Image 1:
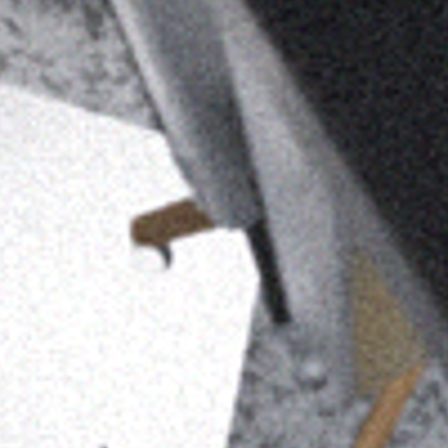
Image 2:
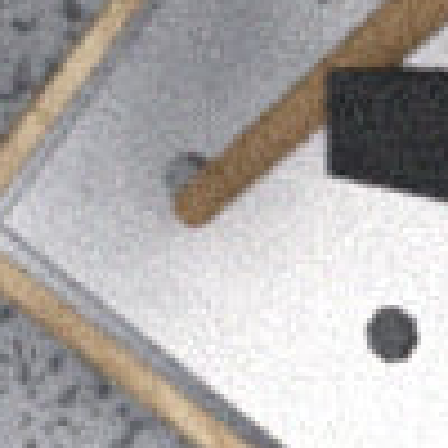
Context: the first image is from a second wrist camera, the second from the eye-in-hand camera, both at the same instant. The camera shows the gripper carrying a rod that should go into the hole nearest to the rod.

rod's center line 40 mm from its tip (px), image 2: [360, 60]
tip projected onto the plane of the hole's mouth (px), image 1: [143, 232]
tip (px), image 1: [145, 230]
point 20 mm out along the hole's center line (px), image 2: [250, 161]
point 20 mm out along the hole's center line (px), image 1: [196, 198]
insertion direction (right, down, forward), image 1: [-0.38, 0.27, 0.88]
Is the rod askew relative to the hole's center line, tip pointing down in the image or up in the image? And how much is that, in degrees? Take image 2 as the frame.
down, 12°
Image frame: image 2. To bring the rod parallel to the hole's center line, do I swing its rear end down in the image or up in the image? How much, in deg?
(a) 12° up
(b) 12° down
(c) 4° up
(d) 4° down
b
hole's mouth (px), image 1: [152, 254]
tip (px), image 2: [192, 207]
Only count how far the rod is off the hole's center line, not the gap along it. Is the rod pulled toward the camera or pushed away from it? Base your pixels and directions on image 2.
pulled
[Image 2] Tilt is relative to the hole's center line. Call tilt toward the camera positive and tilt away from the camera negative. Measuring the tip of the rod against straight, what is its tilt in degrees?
+9°
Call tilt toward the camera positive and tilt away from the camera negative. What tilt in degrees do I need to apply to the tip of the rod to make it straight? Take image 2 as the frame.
-9°
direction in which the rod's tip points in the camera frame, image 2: [-0.28, 0.45, 0.85]
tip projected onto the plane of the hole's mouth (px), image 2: [190, 208]
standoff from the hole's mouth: 0.8 mm
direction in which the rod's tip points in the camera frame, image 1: [-0.40, 0.00, 0.92]
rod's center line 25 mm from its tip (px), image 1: [201, 213]
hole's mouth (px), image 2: [191, 178]
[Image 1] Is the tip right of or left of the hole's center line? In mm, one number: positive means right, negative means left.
-1.3
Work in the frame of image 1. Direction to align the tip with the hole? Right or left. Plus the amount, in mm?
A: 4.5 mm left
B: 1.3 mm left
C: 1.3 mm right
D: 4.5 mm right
C
